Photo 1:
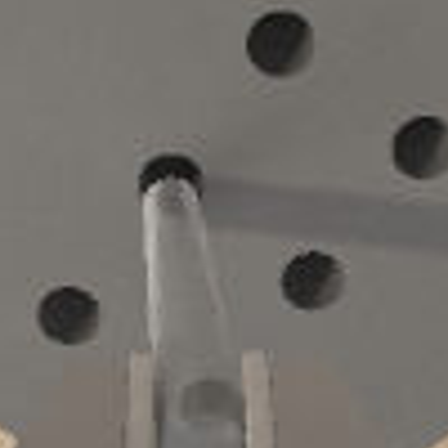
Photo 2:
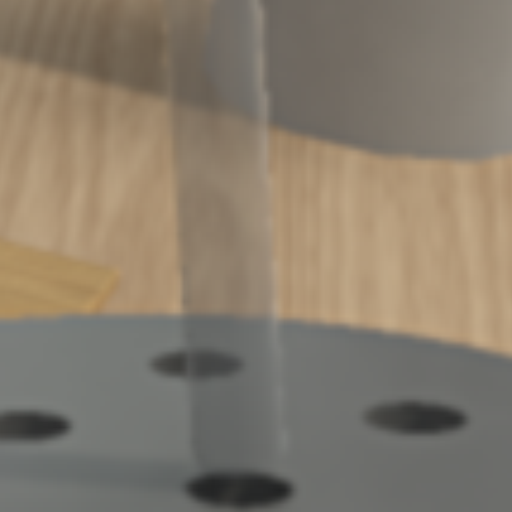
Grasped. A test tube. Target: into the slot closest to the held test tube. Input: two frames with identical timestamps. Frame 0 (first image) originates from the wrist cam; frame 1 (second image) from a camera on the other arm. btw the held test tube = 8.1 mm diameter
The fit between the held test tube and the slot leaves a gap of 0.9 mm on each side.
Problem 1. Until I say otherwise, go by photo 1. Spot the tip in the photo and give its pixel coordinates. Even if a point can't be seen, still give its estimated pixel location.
(171, 202)
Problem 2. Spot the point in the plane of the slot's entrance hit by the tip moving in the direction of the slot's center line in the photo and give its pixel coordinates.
(171, 197)
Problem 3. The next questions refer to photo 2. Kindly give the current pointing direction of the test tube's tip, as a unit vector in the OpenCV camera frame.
[0.14, 0.94, 0.32]
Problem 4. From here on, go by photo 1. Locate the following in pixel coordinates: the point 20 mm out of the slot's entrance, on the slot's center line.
(169, 239)
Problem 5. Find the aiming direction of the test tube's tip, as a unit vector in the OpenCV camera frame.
[-0.06, -0.23, 0.97]
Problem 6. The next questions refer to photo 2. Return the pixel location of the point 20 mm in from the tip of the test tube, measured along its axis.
(226, 252)
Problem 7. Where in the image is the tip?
(239, 459)
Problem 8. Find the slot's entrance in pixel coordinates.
(238, 489)
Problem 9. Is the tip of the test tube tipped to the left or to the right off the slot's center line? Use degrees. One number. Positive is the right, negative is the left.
3
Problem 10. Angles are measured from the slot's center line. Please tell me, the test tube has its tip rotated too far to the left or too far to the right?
Too far to the right.
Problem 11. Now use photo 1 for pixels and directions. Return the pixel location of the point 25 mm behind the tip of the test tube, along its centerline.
(178, 257)
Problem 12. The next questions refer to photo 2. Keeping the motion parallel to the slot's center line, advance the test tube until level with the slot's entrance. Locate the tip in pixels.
(239, 481)
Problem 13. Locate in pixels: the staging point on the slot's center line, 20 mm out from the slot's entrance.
(238, 274)
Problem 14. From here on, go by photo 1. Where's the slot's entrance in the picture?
(171, 184)
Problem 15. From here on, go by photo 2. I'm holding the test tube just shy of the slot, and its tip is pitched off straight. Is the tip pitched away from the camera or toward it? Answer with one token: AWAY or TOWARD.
AWAY
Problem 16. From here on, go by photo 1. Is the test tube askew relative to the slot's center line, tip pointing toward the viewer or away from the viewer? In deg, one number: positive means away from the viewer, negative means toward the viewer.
6
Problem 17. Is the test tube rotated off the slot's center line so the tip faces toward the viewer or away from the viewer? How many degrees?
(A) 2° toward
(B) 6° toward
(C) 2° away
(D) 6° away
D
